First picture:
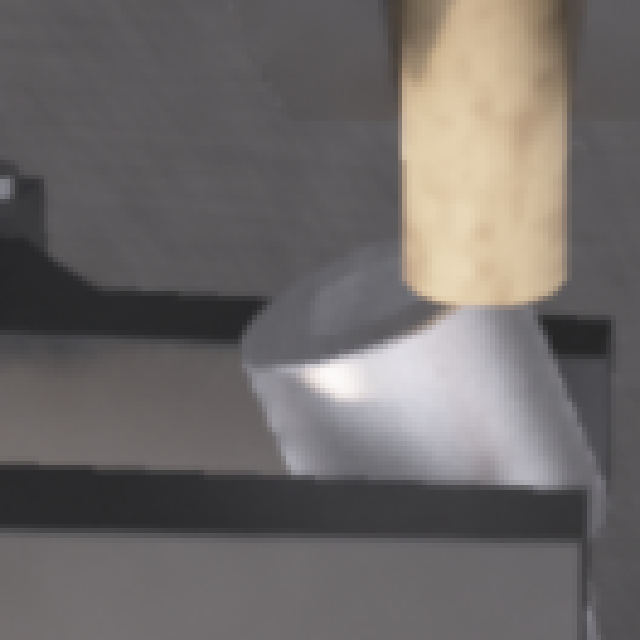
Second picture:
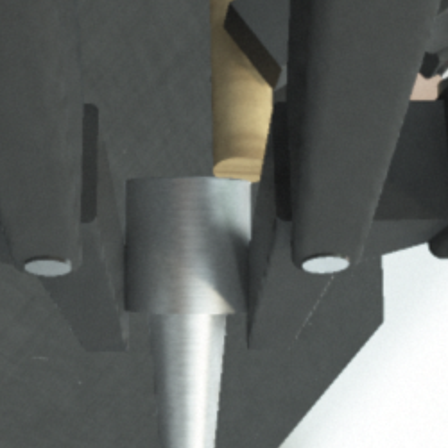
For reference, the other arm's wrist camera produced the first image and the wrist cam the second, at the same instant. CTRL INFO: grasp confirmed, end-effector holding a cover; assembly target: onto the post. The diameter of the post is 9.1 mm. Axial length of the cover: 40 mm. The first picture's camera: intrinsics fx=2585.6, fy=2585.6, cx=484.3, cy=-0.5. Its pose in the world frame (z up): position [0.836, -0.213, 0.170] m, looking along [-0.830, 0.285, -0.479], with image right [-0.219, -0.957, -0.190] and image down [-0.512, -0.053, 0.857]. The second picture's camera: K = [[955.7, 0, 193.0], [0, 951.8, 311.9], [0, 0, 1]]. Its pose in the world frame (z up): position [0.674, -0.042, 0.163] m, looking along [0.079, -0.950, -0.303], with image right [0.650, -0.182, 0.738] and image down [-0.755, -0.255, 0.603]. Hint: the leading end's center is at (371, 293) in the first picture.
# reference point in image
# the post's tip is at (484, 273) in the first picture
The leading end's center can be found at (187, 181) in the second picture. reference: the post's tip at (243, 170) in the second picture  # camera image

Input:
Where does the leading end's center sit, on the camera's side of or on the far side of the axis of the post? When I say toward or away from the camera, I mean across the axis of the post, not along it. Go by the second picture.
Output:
camera's side
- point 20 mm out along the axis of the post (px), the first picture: (484, 586)
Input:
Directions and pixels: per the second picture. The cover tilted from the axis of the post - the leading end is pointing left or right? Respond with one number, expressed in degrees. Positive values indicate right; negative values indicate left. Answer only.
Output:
1.5
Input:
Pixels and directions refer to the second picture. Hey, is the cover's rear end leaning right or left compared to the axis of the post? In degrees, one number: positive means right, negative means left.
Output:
-1.5
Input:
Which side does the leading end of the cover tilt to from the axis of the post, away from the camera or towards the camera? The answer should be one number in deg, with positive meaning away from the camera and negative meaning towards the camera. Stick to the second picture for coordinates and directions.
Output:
-20.9
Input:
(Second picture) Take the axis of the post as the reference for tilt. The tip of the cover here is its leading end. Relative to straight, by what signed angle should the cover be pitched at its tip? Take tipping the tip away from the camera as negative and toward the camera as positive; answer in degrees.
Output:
-20.9°
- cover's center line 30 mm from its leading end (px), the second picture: (186, 395)
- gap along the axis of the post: 5.3 mm
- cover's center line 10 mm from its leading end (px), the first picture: (431, 434)
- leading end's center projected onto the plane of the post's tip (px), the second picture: (186, 146)
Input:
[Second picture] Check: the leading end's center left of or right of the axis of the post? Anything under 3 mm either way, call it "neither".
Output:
left
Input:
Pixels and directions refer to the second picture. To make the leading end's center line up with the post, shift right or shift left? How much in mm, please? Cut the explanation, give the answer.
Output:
right, 8.1 mm
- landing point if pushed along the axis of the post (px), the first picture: (370, 212)
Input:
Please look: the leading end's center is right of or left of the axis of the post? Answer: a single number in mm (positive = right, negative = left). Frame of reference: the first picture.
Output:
-6.7
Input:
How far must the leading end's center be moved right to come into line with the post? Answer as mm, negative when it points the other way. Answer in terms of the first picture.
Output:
6.7
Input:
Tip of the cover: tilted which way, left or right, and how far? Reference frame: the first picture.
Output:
20.8° to the left
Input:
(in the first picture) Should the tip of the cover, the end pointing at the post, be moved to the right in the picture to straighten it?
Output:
Yes
